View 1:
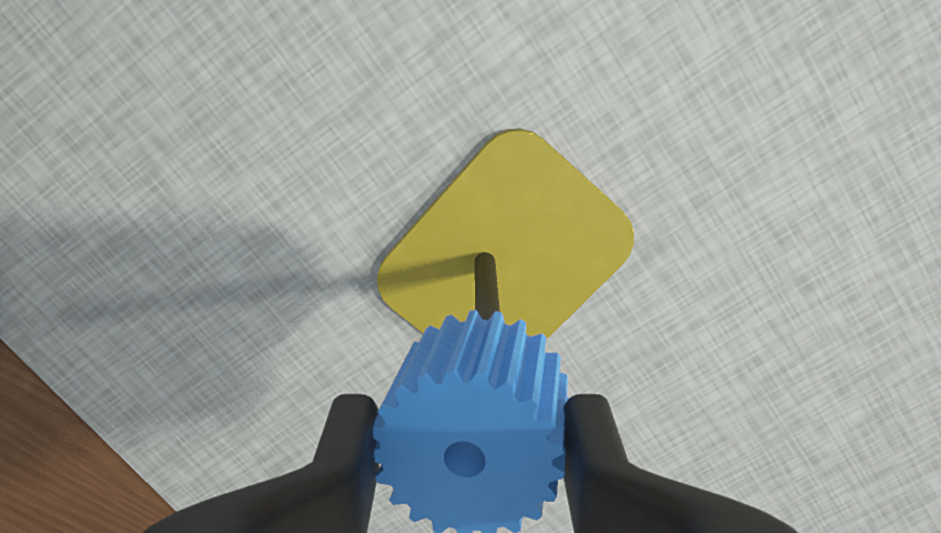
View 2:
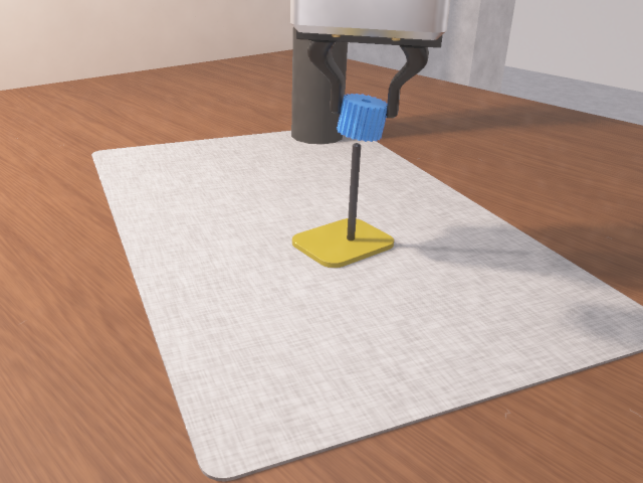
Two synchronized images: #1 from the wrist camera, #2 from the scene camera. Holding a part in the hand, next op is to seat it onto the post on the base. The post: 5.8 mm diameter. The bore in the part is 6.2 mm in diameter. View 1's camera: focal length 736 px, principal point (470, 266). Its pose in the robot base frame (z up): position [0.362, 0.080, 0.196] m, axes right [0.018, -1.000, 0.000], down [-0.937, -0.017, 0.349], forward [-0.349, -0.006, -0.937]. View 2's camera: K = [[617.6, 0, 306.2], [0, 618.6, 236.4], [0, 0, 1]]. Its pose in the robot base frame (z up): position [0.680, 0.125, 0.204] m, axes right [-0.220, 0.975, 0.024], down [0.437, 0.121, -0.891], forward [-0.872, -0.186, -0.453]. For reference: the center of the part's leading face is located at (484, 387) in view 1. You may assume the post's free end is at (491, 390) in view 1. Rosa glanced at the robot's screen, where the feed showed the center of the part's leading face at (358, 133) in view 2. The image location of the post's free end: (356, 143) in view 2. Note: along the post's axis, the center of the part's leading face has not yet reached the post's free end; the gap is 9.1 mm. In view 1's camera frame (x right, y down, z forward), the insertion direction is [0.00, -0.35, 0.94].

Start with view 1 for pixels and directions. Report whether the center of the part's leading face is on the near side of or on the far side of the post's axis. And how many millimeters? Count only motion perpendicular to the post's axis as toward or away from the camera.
5.9 mm to the near side
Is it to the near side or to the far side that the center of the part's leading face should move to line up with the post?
Far side
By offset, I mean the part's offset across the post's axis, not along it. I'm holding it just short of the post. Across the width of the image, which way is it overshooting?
To the left.
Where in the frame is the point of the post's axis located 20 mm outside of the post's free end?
(495, 452)
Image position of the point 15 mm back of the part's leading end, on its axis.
(471, 435)
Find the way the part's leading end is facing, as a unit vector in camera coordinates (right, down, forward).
[0.15, -0.34, 0.93]
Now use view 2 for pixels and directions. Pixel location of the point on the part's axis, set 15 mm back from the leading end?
(364, 110)
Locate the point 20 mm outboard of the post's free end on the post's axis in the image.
(358, 114)
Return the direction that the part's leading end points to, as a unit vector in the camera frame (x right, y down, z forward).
[-0.17, 0.86, 0.47]
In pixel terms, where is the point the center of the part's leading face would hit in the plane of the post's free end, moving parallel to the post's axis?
(358, 146)
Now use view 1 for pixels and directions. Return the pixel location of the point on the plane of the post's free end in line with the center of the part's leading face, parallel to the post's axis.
(483, 362)
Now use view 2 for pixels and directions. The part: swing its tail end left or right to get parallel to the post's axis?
Left
